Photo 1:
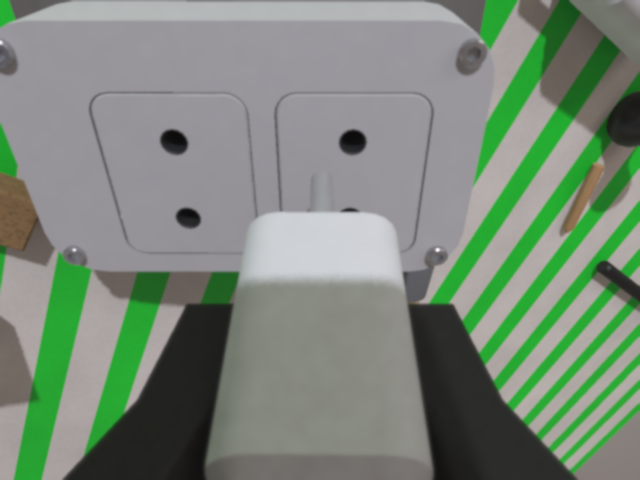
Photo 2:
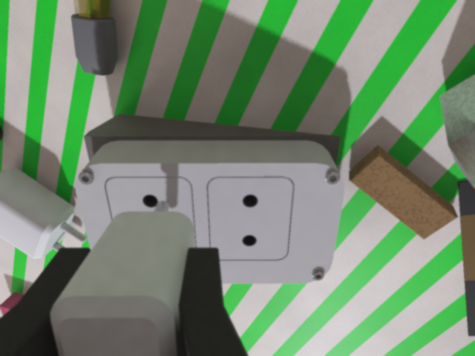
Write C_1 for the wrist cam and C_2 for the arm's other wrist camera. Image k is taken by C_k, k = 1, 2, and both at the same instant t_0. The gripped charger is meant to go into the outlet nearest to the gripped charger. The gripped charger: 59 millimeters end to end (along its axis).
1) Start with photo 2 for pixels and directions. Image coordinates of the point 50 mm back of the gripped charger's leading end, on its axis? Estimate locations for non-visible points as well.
(126, 334)
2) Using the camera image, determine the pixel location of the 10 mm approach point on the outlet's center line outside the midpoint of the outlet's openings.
(147, 237)
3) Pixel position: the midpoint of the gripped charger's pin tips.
(165, 229)
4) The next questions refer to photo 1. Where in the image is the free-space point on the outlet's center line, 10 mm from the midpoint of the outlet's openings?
(353, 205)
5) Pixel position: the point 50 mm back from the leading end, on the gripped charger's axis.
(319, 455)
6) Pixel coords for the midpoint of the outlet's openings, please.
(351, 182)
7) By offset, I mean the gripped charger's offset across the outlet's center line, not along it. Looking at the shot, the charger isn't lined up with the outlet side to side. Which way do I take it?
Right
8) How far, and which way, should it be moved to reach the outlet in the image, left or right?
6.6 mm right
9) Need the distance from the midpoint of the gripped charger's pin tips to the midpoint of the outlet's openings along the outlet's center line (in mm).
8.8 mm
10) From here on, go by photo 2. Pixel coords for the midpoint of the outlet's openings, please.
(153, 221)
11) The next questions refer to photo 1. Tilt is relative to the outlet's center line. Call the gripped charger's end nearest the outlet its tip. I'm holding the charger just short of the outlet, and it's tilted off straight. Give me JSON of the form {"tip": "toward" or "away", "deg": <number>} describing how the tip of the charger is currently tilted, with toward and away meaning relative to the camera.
{"tip": "toward", "deg": 8.4}
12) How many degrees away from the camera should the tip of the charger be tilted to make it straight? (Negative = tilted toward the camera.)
8.4°
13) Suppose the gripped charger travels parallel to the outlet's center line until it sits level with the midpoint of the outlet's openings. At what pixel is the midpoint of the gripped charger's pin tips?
(322, 194)
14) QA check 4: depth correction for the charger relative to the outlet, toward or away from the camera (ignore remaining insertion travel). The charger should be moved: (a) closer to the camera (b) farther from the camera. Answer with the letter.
a
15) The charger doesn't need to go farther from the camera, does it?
No, it doesn't.
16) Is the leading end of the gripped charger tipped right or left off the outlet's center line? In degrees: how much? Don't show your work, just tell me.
right, 1.0°
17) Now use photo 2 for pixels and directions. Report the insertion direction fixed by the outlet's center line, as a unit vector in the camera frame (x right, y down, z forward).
[0.00, -0.49, 0.87]
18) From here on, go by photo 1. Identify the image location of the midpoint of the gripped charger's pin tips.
(322, 214)
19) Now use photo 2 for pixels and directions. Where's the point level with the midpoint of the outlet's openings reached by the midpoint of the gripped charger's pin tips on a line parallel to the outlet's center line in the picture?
(169, 215)
